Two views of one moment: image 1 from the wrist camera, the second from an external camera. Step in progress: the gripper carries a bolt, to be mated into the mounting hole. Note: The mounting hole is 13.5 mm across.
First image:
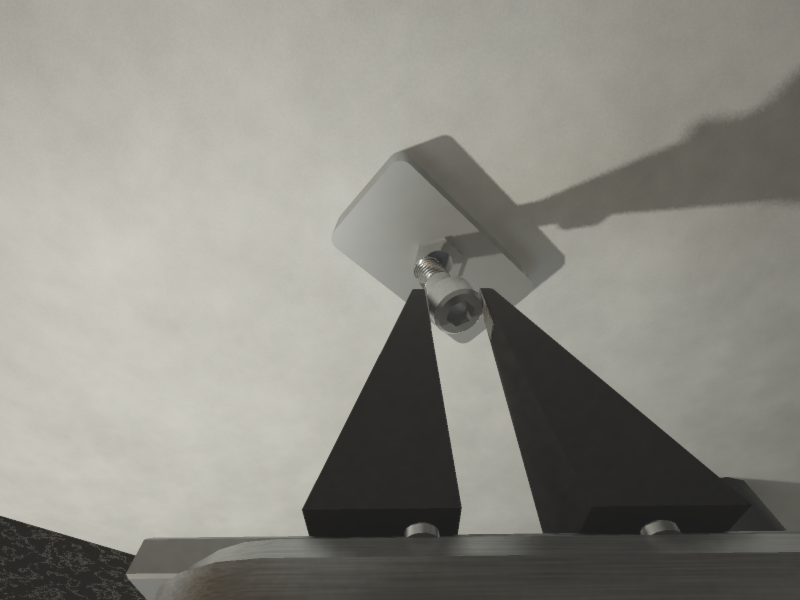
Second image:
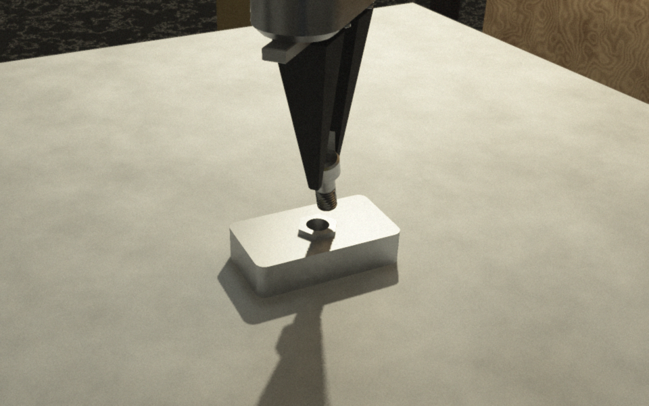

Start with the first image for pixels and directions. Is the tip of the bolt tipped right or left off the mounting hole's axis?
left
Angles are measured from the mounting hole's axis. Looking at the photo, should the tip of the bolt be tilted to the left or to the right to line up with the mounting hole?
To the right.
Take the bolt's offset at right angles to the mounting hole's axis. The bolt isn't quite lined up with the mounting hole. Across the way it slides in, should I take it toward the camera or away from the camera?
away
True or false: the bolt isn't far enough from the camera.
True
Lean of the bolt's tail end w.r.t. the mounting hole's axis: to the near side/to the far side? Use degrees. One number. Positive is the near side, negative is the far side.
-4
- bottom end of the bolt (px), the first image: [426, 268]
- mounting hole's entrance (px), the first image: [437, 264]
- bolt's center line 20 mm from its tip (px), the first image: [444, 291]
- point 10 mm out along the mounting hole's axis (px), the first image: [440, 274]
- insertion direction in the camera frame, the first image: [-0.01, -0.52, 0.85]
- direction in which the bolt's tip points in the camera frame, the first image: [-0.27, -0.51, 0.82]
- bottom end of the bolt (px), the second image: [327, 204]
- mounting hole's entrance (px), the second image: [317, 224]
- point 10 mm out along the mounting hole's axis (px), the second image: [318, 209]
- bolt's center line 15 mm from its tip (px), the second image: [325, 185]
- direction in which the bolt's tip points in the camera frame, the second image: [0.07, 0.71, 0.70]
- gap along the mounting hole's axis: 11 mm
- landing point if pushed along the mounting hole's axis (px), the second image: [326, 220]
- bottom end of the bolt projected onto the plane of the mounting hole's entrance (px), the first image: [424, 258]
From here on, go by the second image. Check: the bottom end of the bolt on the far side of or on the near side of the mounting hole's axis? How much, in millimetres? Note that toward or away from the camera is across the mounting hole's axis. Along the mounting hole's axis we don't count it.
5 mm to the far side
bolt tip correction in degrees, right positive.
-6
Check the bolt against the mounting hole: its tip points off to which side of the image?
Right
